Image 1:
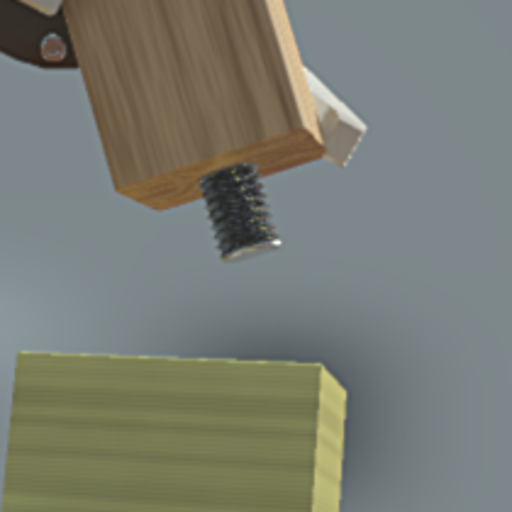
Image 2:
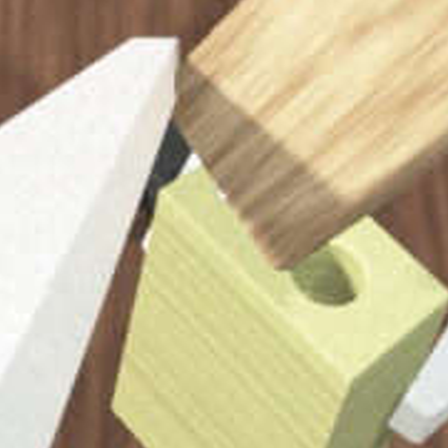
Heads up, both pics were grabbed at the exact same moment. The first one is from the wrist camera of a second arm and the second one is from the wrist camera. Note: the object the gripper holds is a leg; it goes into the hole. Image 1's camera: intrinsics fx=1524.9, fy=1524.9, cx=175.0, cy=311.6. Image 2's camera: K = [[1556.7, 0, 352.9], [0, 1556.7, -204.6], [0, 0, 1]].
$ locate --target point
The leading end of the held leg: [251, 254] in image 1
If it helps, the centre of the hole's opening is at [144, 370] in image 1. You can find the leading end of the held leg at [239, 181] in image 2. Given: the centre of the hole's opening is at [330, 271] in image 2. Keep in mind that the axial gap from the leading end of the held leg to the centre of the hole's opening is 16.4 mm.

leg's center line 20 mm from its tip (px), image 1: [205, 100]
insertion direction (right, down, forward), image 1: [-0.08, 0.98, -0.18]
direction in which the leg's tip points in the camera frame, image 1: [0.28, 0.95, -0.11]
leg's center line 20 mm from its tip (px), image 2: [331, 98]
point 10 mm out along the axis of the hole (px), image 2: [347, 221]
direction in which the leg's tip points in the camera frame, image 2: [-0.53, 0.60, 0.60]
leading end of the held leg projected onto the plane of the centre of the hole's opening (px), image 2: [216, 266]
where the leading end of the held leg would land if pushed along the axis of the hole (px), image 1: [241, 387]
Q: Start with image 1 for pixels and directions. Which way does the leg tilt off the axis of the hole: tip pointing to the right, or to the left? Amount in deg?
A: 20.7° right
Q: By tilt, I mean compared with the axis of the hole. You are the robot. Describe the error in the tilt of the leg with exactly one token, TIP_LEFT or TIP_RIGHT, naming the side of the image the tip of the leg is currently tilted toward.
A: TIP_RIGHT
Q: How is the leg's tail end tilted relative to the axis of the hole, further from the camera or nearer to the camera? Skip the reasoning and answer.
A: nearer
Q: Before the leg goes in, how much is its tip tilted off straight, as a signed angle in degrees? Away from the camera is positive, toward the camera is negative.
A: +4.3°
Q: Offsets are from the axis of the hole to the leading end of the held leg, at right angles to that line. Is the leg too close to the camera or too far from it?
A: Too far
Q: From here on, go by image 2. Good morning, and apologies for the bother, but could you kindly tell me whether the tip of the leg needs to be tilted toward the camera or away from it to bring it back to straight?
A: Toward
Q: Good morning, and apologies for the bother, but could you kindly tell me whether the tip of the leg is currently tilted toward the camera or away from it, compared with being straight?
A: Away
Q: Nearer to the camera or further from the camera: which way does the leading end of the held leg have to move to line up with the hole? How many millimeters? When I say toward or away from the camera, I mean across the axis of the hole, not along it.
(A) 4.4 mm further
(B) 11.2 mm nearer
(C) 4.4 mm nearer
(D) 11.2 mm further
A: A
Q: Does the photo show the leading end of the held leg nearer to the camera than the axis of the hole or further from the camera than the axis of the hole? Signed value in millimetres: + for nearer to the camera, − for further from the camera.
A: 4.4
